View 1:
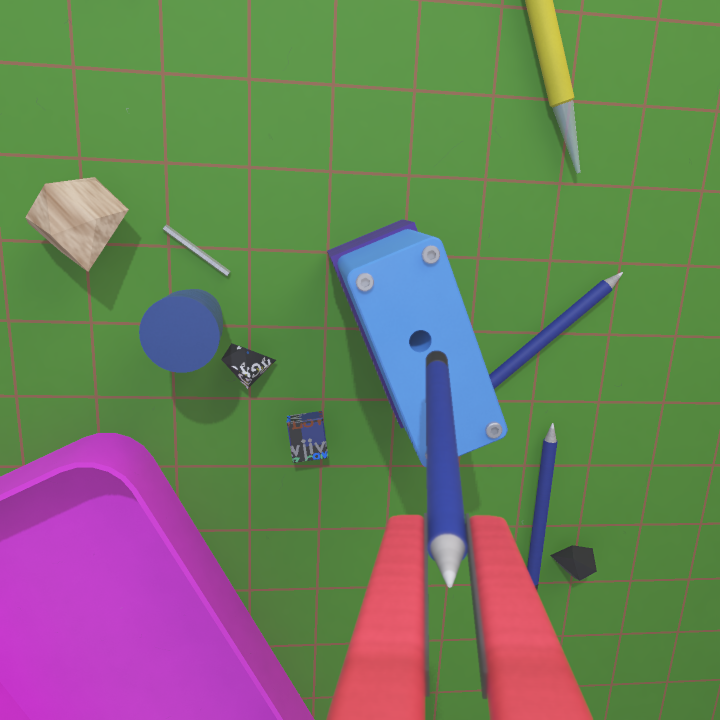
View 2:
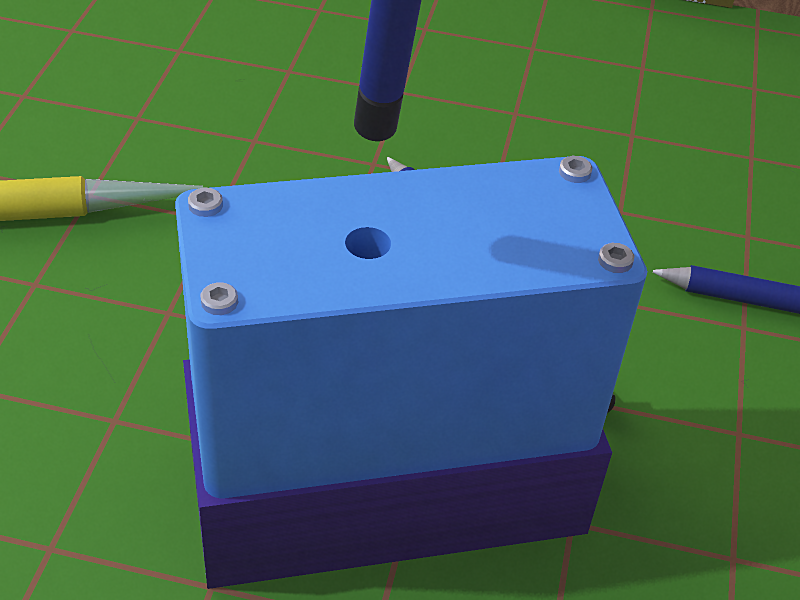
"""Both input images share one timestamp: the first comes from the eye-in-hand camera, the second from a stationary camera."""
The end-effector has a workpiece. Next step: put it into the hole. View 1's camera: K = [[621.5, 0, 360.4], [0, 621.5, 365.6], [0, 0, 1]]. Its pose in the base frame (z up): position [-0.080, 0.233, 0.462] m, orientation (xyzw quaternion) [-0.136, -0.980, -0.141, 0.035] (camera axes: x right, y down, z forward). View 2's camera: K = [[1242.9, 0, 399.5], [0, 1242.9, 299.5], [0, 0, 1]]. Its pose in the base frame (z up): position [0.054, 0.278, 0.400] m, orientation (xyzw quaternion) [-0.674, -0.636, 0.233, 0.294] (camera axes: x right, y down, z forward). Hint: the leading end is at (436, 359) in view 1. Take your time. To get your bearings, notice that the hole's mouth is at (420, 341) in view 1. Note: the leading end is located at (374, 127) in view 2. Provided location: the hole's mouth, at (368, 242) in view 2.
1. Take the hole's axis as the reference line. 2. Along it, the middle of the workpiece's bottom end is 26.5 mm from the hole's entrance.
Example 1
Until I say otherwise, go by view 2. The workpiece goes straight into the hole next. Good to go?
No. Swing the workpiece's tail end 4° left and 12° farther from the camera, pivoting on its leading end. Then guide it straight in.
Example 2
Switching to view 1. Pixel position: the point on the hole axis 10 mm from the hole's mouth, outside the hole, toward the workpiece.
(426, 347)
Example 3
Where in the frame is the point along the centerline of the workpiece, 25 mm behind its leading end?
(438, 390)
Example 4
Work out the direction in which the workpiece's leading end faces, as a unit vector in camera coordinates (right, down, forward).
[0.09, -0.36, 0.93]
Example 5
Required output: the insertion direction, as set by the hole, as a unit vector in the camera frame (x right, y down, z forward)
[-0.11, -0.27, 0.96]
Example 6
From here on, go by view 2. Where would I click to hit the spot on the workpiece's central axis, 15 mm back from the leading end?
(385, 67)
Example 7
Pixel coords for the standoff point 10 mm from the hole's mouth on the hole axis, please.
(370, 201)
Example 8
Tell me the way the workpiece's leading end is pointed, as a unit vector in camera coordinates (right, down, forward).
[-0.12, 0.52, 0.84]
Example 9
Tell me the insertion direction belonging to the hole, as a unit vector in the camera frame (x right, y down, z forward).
[-0.06, 0.69, 0.72]
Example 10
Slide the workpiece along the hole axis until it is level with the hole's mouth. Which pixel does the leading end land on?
(368, 242)
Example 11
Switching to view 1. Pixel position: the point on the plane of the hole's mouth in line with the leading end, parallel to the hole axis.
(420, 341)
